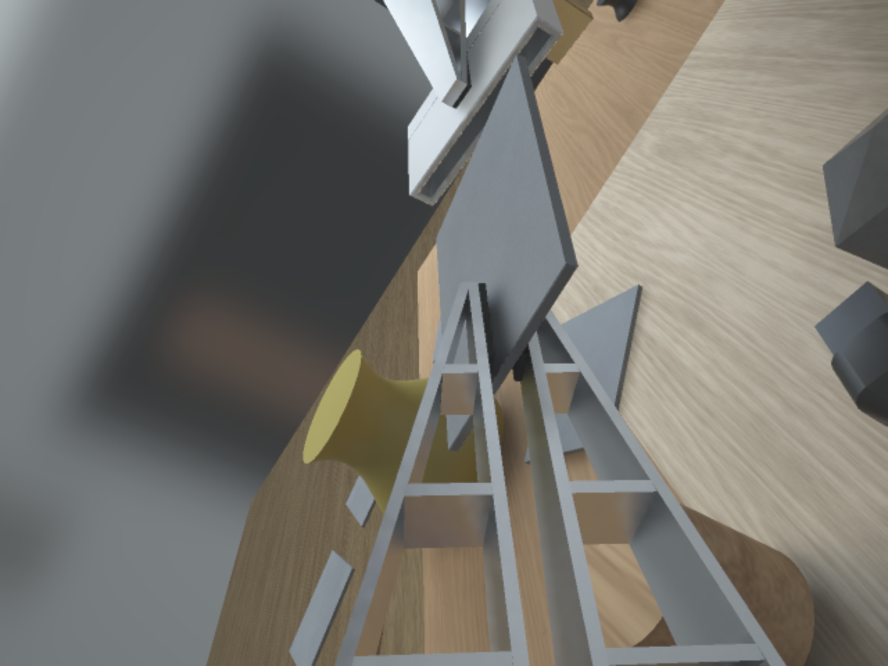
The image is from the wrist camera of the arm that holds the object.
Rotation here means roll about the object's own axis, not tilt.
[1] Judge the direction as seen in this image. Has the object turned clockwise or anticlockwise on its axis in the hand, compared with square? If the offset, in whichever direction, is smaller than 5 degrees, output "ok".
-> Clockwise
